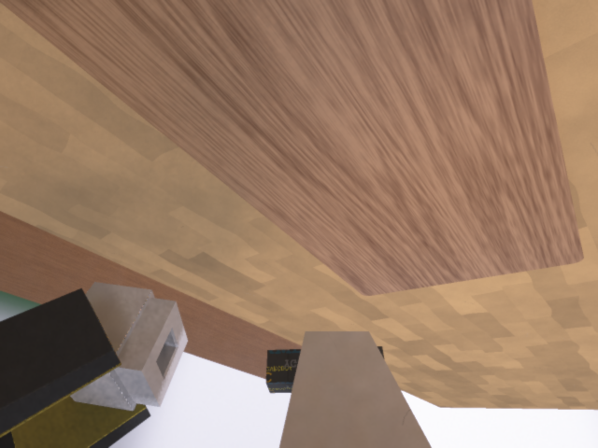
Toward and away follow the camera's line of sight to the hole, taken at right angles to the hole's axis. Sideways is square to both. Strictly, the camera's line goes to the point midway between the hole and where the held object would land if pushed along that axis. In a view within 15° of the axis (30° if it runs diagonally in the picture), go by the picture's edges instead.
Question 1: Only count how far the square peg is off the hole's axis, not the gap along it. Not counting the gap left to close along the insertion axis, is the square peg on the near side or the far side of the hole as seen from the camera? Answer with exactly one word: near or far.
far
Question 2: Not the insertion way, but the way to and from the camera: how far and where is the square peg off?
1.3 mm too far from the camera
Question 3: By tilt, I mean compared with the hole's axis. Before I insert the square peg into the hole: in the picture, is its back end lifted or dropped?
Lifted
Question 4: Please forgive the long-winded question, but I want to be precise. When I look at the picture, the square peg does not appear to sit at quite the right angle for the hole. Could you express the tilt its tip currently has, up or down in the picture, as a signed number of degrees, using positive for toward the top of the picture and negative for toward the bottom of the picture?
-10°
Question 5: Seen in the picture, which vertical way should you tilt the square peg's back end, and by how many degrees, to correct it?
Down, 10°
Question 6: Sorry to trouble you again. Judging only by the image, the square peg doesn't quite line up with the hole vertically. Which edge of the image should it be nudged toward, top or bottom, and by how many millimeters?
Top, 0.7 mm
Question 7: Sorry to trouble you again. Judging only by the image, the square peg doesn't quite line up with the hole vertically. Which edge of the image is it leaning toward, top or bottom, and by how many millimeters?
Bottom, 0.7 mm
